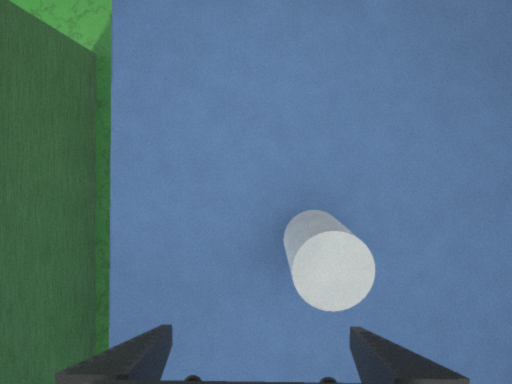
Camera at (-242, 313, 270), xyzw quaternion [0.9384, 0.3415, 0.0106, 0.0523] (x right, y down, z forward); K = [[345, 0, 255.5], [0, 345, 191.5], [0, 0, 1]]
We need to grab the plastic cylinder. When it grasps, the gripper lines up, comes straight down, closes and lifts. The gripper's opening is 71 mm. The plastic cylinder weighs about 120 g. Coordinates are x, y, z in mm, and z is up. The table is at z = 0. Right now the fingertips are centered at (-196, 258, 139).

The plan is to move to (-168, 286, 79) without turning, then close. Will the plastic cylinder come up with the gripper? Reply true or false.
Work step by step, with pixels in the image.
Open fingertips: (269, 275) and (394, 276)
Their height above the table: 79 mm
Way in: clear.
Between the pads: nothing. They close 2 mm short of it.
Answer: false

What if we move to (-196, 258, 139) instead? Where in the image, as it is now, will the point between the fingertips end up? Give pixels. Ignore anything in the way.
(260, 336)

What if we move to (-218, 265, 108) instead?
(235, 264)

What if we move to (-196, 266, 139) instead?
(275, 319)

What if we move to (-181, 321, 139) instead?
(395, 240)
